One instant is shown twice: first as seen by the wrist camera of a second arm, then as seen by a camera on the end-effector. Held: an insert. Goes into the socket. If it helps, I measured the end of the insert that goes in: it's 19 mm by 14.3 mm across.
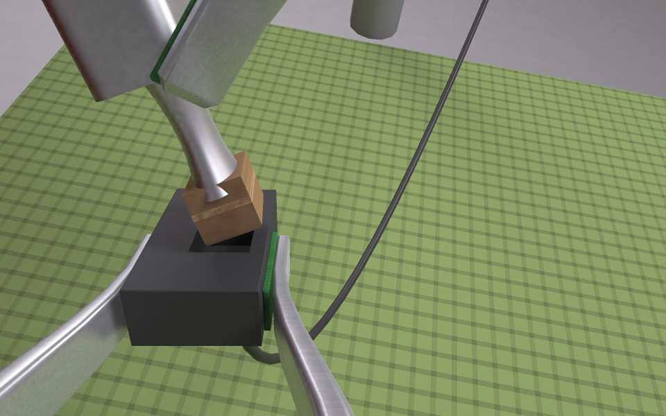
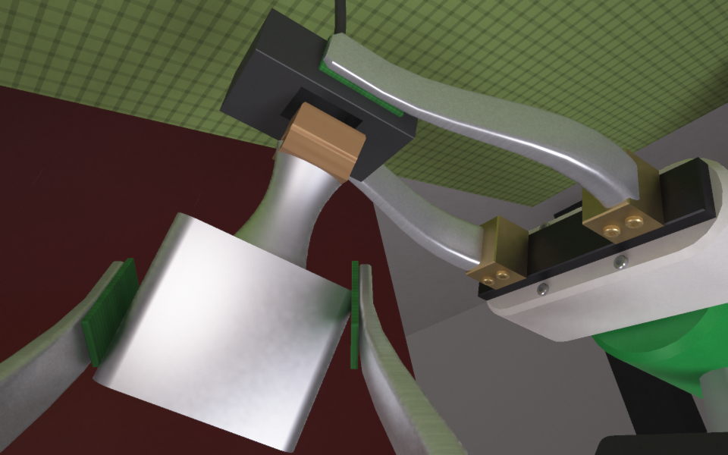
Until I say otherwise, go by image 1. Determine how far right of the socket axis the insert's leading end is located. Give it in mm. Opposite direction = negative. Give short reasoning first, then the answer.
Tip at [237, 220], socket at [225, 231]
Gap along the axis ≈ 4.3 mm
Pushed straight in, it lands at [238, 234]
Its miss has a component of 12.9 px right
Scale that way ≈ 3.94 px/mm
Offset = 12.9 / 3.94 = 3.3 mm
Answer: 3.3

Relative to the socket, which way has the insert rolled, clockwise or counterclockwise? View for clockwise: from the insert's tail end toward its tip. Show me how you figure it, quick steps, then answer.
Across its tip, its midline runs from [212, 229] to [262, 211]
Matched to the socket, that would run from [212, 227] to [262, 212]
So it's rolled about 6° counterclockwise
Answer: counterclockwise

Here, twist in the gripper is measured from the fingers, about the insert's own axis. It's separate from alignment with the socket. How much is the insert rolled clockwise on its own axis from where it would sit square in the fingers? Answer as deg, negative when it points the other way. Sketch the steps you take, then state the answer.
Across its tip, its midline runs from [212, 229] to [262, 211]
Square in the fingers, that would run from [212, 232] to [261, 208]
So it's rolled about 20° clockwise
Answer: 20

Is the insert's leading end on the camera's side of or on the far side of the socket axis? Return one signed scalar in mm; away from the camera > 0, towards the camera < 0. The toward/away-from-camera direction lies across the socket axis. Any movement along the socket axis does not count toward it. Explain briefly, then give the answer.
Image 1: tip at [237, 220], socket at [225, 231]
Image 2: tip at [328, 125], socket at [320, 117]
Let g be the gap along the axis, d the offset away from image 1's camera, and s the offset to the right in image 1
s ≈ 3.3 mm
In image 1 it looks 2.5 mm out along the axis: 0.86 g + 0.51 d - 0.01 s = 2.5
In image 2 it looks 2.7 mm across the axis (right is positive): -1.0 d + 0.1 s = 2.7
Solving: g = 4.4 mm, d = -2.4 mm
Answer: -2.4

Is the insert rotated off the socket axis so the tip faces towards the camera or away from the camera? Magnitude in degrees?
7 degrees towards

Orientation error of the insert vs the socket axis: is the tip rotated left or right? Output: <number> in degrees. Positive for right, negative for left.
18

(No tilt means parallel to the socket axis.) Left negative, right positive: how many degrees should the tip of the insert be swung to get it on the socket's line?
-18°
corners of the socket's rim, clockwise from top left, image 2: [301, 86], [363, 120], [338, 145], [279, 115]
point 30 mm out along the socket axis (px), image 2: [295, 205]
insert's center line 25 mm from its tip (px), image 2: [291, 206]
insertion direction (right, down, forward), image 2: [0.18, -0.85, 0.50]
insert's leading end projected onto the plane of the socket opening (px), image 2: [332, 114]

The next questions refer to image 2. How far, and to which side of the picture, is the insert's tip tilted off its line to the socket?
9° to the right
